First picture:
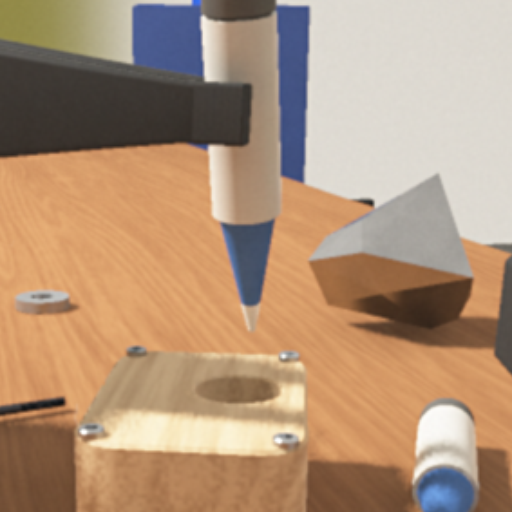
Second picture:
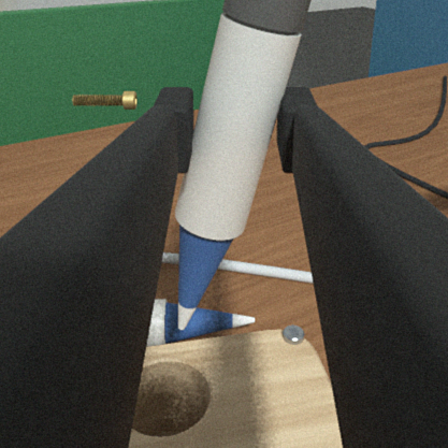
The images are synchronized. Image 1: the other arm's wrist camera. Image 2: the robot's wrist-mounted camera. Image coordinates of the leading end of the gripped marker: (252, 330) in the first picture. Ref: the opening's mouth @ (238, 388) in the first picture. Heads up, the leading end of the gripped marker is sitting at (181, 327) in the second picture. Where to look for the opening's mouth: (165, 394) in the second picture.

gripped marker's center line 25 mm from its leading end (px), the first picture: (248, 246)
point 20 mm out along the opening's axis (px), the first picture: (239, 320)
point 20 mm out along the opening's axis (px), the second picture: (162, 336)
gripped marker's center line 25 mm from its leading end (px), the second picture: (201, 250)
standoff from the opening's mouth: 18.7 mm
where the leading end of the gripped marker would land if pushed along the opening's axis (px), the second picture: (182, 380)
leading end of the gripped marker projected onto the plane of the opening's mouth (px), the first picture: (250, 395)

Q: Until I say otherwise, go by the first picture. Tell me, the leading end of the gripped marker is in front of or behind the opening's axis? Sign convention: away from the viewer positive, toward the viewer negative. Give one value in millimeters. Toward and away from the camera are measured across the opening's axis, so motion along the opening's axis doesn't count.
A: -5.5

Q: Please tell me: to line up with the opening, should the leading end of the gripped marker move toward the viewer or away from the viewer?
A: away

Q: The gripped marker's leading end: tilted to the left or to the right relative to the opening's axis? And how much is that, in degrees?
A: 3 deg right

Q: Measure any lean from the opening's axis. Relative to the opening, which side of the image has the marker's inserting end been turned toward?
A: Right

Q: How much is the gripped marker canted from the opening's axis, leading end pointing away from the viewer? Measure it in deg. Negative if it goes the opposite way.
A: +13

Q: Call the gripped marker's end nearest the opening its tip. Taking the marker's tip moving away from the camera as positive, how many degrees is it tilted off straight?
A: 13°
